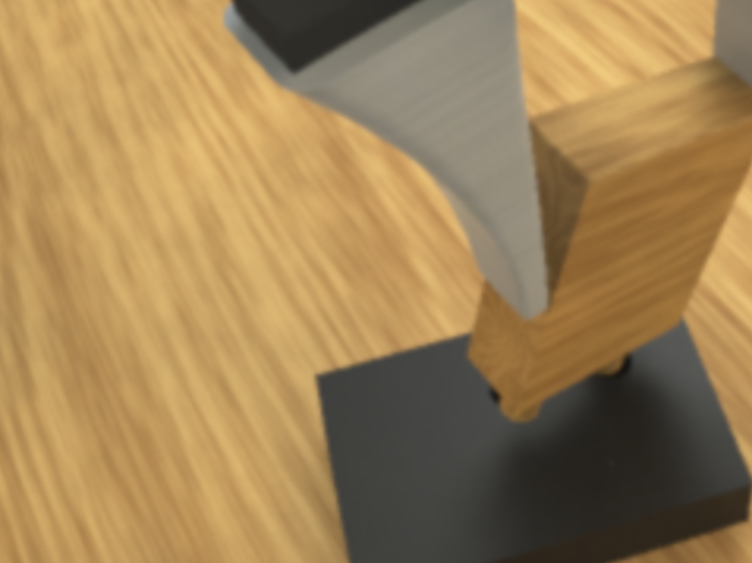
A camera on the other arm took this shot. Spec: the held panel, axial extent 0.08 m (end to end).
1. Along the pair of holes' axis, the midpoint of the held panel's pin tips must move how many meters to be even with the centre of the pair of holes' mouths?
0.0062 m

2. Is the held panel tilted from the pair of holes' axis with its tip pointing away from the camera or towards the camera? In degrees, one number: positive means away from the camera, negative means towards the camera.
-2.2

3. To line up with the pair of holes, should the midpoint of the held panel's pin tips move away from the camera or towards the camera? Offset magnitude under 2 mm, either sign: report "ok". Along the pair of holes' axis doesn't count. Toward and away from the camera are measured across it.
Away

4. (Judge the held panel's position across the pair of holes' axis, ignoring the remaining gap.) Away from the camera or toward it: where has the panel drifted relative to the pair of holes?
Toward it

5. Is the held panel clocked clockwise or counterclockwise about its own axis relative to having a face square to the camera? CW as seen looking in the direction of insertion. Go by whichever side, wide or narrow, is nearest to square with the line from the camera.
Clockwise

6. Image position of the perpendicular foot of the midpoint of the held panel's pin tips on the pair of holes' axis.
(558, 360)

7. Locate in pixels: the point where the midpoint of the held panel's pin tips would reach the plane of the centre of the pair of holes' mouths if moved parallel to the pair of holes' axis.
(563, 398)

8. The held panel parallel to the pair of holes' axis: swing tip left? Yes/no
No

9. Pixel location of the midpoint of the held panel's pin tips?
(561, 383)

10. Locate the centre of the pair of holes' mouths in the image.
(561, 375)

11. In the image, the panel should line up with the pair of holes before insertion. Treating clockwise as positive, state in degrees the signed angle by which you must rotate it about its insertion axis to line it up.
+24.1°

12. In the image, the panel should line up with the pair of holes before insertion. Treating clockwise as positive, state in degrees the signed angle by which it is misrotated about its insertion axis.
-24.1°

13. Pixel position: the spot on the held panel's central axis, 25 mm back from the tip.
(586, 313)
